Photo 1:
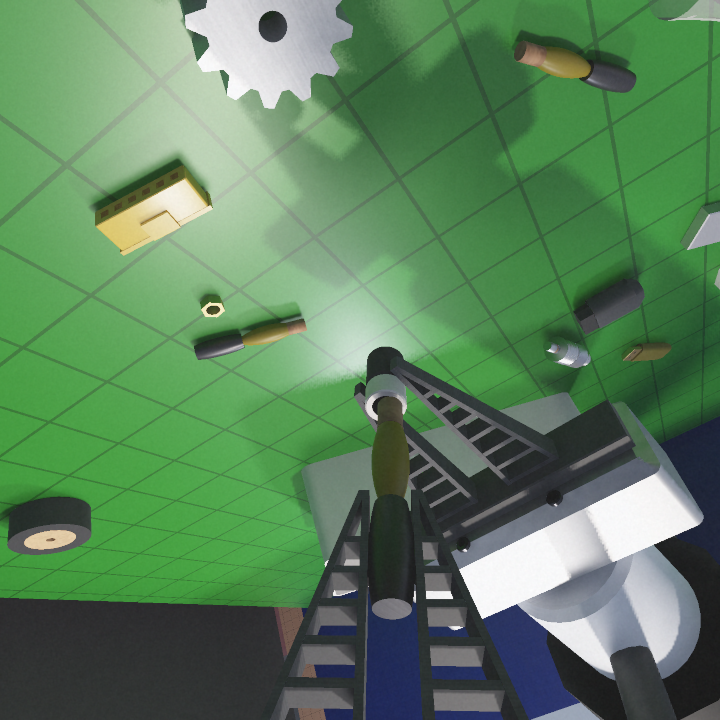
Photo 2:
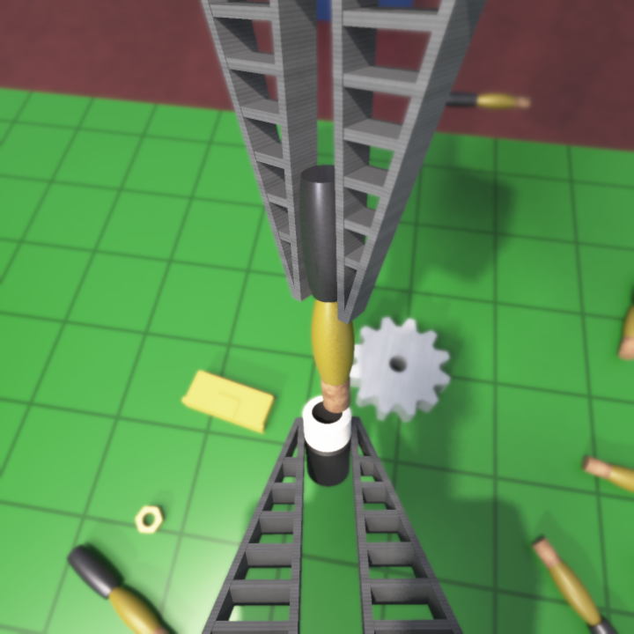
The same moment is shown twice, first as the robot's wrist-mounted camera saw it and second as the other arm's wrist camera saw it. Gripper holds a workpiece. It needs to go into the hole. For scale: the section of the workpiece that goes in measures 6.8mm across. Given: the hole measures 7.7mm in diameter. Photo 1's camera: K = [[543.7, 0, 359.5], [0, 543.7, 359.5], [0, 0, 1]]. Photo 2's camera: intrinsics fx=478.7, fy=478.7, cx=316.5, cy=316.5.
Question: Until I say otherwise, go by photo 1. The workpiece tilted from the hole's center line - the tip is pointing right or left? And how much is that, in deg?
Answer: Right, 0.3°
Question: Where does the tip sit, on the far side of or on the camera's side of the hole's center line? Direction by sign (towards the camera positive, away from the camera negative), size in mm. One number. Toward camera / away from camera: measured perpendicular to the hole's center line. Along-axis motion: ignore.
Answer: 2.3
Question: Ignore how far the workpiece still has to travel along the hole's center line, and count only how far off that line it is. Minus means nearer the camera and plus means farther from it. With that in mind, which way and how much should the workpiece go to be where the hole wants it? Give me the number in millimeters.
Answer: +2.3 mm
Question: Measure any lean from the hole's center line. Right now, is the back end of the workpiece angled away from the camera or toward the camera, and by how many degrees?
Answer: Away from the camera, 3.1 degrees
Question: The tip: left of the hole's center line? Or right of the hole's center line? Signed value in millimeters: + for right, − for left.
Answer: 1.1
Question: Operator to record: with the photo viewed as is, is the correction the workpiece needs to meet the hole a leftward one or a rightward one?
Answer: Leftward
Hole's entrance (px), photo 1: (385, 406)
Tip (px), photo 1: (390, 405)
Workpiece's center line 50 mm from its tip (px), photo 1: (391, 573)
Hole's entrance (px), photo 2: (327, 412)
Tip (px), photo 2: (336, 402)
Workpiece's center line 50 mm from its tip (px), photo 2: (325, 214)
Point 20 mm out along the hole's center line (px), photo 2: (326, 349)
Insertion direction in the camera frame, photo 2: [0.03, 0.80, 0.60]
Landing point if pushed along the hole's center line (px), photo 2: (336, 408)
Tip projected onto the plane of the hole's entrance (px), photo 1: (389, 400)
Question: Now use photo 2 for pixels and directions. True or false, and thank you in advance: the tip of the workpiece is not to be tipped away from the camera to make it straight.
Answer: True
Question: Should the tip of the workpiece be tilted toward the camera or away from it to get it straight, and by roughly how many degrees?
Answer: Toward the camera, 2.2°
